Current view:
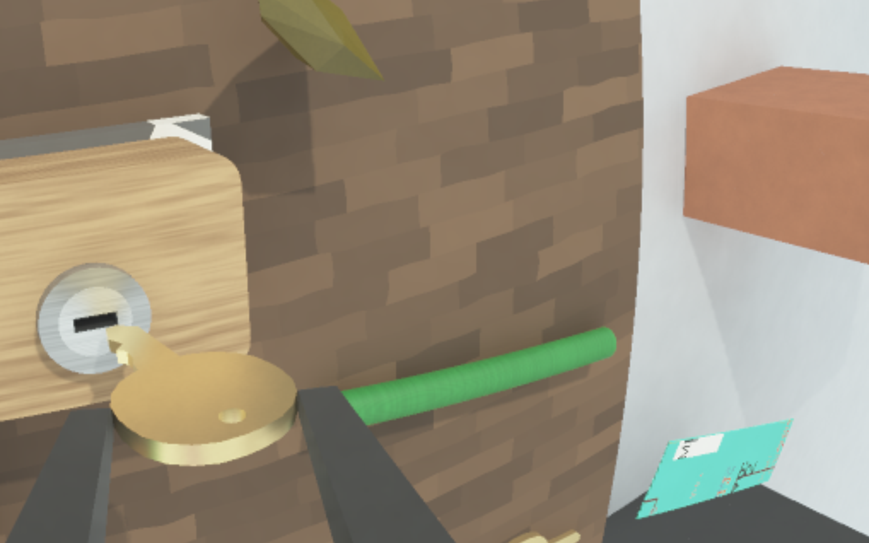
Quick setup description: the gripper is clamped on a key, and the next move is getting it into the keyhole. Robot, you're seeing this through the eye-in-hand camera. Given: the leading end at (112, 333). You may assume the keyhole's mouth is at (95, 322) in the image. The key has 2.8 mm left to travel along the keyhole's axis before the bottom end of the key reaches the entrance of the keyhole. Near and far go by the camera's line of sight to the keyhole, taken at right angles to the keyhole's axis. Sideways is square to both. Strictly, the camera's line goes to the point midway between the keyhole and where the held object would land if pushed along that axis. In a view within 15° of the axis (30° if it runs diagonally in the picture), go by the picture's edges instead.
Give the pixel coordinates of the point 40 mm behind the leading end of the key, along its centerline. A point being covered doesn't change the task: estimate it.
(232, 425)

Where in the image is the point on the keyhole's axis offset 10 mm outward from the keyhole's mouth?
(109, 343)

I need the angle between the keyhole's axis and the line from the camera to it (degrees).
26°

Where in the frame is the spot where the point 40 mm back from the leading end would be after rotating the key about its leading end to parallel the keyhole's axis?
(187, 439)

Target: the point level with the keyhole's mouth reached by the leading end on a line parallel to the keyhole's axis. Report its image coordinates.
(108, 327)

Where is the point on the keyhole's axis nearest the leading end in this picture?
(99, 327)

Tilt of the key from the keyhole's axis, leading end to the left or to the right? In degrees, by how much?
Left, 9°

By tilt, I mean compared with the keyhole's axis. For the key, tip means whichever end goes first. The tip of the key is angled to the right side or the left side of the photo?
It is angled to the left side.

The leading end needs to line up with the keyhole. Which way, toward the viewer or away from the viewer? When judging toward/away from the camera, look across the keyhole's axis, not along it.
Toward

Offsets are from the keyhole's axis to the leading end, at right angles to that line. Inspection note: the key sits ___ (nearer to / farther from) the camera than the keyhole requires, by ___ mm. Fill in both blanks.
Farther from, 2.3 mm

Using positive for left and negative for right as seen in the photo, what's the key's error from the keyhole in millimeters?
-1.4 mm

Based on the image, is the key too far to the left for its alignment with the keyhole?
No
